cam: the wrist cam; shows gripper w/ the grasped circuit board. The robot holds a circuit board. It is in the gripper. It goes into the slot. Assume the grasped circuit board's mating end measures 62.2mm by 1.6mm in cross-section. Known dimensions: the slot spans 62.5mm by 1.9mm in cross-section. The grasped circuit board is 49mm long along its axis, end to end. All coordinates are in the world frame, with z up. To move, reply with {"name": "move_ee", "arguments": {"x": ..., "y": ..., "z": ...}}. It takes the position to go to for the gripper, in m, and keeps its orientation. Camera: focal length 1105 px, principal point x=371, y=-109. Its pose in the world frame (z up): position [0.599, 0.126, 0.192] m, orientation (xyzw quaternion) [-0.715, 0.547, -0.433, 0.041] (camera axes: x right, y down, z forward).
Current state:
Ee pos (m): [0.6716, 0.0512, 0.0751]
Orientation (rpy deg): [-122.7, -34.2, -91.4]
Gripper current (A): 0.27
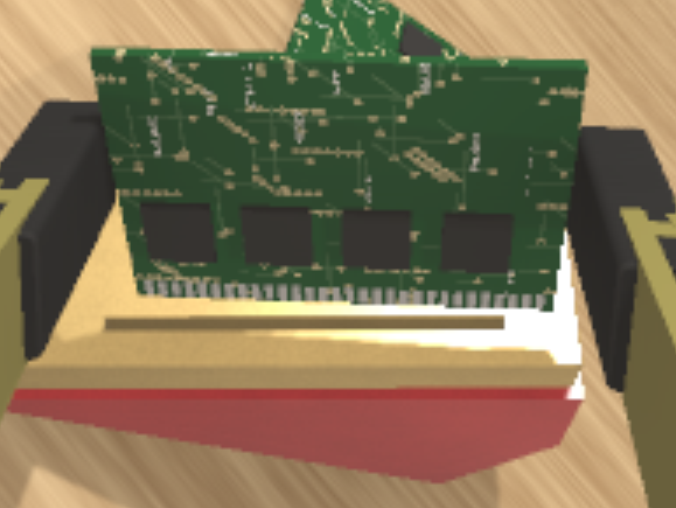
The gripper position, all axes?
[0.6716, 0.0512, 0.0751]
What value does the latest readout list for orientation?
[-122.7, -34.2, -91.4]
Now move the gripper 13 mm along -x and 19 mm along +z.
{"name": "move_ee", "arguments": {"x": 0.6586, "y": 0.0512, "z": 0.0941}}
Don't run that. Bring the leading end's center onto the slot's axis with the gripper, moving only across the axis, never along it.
{"name": "move_ee", "arguments": {"x": 0.6711, "y": 0.0563, "z": 0.0716}}
